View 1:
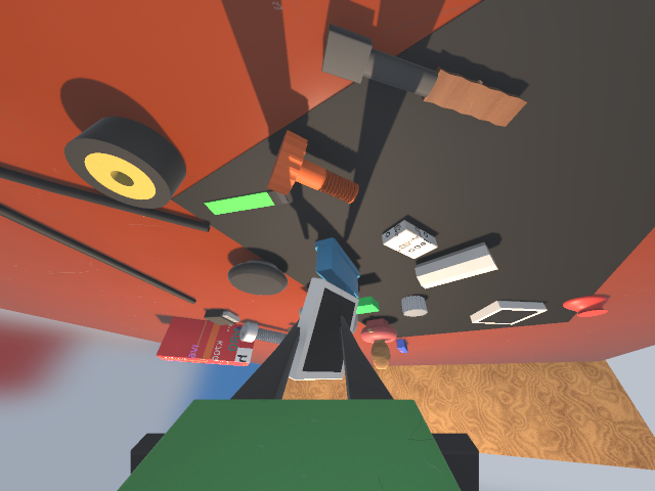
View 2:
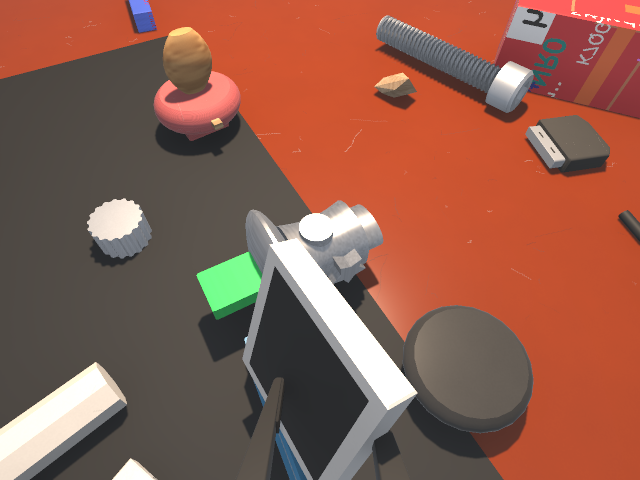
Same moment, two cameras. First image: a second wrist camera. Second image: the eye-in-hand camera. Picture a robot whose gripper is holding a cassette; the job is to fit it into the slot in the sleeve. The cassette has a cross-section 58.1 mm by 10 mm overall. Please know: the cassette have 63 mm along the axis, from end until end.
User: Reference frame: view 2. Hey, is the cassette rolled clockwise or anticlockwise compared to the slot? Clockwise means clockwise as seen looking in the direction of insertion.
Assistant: Anticlockwise
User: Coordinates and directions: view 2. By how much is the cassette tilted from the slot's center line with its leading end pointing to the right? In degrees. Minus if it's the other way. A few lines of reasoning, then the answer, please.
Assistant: Leading end at (288, 418)
50 mm back along its center line: (323, 338)
If it were straight, that would be at (281, 375)
The difference has a component of 40.5 px to the right
At about 3.56 px/mm, that's 40.5 / 3.56 = 11.4 mm
Its rear end leans asin(11.4 / 50) = 13° that way, so its leading end points to the left
So: -13
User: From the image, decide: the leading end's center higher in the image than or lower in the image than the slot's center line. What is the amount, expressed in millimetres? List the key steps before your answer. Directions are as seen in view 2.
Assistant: Leading end at (288, 418), slot at (286, 400)
Gap along the axis ≈ 6.7 mm
Pushed straight in, it lands at (289, 423)
Its miss has a component of 22.7 px toward the bottom of the picture
Scale that way ≈ 2.73 px/mm
Offset = 22.7 / 2.73 = 8.3 mm
So: Lower, 8.3 mm
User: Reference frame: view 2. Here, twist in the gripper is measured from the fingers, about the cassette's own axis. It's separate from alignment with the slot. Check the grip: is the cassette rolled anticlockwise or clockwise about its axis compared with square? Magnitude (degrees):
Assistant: Anticlockwise, 34°
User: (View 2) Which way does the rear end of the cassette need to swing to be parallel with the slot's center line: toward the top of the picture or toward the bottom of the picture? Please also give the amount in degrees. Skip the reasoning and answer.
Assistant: Down, 14°
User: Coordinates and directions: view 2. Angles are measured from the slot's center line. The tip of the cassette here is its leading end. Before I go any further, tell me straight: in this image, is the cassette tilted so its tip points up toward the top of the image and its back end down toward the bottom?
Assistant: No
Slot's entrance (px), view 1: (339, 285)
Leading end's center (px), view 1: (337, 289)
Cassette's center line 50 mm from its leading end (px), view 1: (321, 356)
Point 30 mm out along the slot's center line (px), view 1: (339, 321)
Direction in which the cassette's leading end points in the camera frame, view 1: [0.25, -0.89, 0.37]
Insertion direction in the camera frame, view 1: [0.03, -0.80, 0.60]
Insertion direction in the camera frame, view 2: [-0.02, 0.58, 0.82]
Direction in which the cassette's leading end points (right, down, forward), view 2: [-0.25, 0.74, 0.63]
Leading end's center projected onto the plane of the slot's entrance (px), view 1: (338, 281)
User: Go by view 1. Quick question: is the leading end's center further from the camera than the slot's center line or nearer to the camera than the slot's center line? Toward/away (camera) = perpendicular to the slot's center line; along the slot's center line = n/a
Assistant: Nearer
